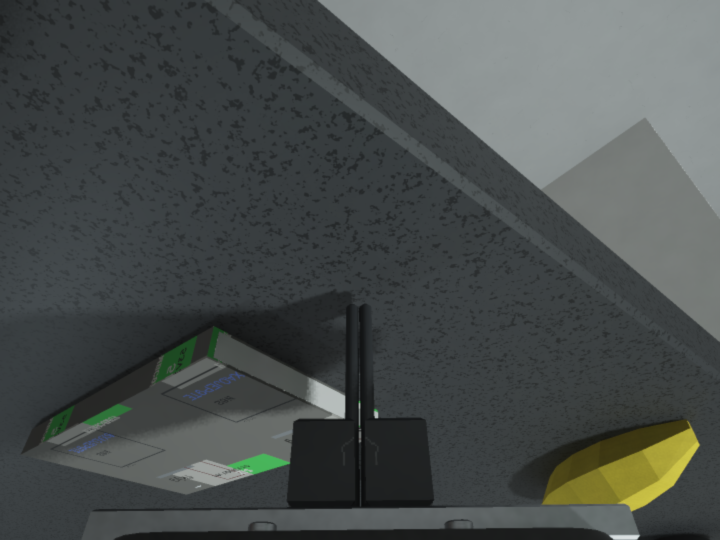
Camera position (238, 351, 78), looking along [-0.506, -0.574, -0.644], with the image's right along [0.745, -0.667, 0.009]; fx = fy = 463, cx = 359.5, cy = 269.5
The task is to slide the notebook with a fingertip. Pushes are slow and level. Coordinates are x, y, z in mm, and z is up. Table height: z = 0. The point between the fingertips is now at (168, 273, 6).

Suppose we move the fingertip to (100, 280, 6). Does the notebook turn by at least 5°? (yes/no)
yes

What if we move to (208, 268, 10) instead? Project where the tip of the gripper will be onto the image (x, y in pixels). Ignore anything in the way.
(500, 274)

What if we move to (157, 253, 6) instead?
(373, 354)

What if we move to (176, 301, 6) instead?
(300, 248)

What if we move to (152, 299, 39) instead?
(220, 423)

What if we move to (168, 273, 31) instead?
(359, 401)
